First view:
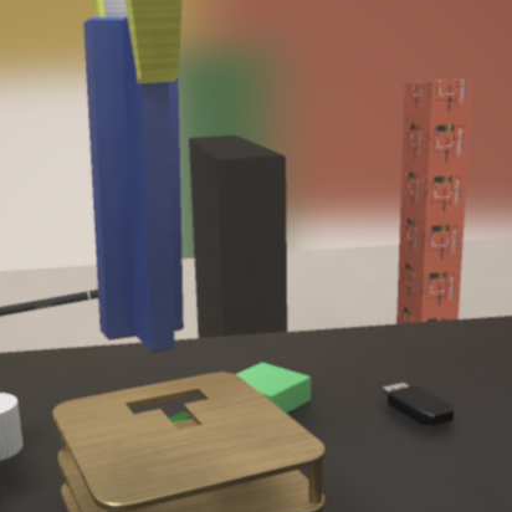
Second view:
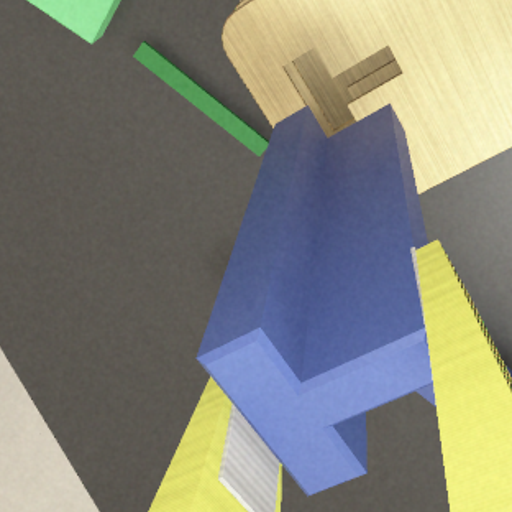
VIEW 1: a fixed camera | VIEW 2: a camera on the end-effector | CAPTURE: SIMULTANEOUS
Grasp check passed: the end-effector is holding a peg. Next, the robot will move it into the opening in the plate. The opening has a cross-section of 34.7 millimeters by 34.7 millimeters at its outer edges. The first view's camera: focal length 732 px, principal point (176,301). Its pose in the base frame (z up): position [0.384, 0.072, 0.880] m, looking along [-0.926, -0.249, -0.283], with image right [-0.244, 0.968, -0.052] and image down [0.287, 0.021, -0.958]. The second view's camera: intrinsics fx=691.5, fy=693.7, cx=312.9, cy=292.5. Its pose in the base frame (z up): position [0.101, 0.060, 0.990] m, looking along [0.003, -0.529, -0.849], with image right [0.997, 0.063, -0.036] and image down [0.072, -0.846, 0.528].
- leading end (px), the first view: (149,339)
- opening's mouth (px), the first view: (175,410)
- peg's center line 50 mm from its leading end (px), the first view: (145,220)
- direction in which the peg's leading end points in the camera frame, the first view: [0.02, 0.96, 0.27]
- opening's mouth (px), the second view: (351,85)
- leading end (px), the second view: (349,142)
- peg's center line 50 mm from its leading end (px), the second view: (348,205)
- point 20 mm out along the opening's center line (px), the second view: (351,102)
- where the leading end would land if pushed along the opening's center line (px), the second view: (348,111)
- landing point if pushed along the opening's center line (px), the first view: (154,409)
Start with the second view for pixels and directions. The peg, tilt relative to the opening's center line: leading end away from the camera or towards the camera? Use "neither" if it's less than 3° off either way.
neither
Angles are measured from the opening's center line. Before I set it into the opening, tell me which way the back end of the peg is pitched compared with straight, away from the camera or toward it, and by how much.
Toward the camera by 2°
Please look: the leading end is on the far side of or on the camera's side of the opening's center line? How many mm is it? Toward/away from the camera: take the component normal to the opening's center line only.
far side, 9.3 mm
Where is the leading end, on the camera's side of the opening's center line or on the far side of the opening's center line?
far side
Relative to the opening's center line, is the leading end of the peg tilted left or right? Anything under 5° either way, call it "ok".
ok
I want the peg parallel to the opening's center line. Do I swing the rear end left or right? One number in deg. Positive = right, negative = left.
1
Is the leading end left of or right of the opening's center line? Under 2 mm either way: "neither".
neither
